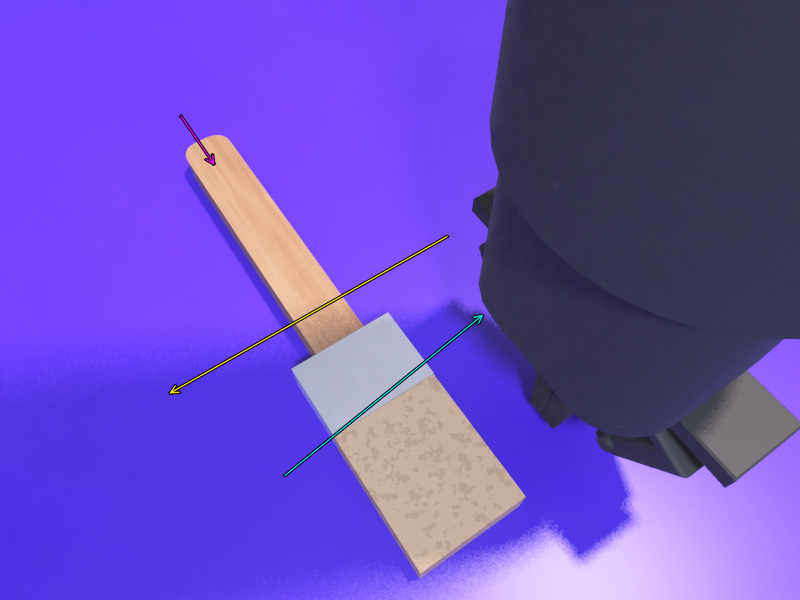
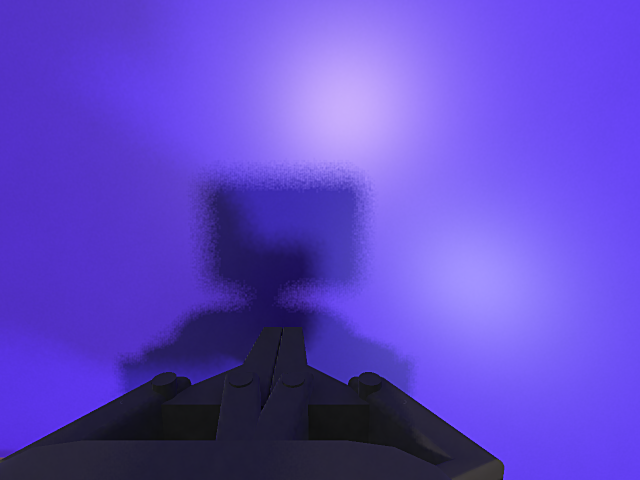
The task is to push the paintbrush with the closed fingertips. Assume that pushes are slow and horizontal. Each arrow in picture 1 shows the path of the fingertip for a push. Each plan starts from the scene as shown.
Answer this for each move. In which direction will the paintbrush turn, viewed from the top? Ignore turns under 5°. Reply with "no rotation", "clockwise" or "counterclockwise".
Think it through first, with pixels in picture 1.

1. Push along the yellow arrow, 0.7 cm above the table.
Center of mass: (336, 340)
Path: (447, 236) to (170, 392)
Looking along the push, its line passes 1.3 cm right of the center of mass.
Pushing on the right turns it counterclockwise.
Answer: counterclockwise

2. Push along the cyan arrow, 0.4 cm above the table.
Center of mass: (336, 340)
Path: (284, 475) to (482, 315)
Looking along the push, its line passes 2.4 cm right of the center of mass.
Pushing on the right turns it counterclockwise.
Answer: counterclockwise
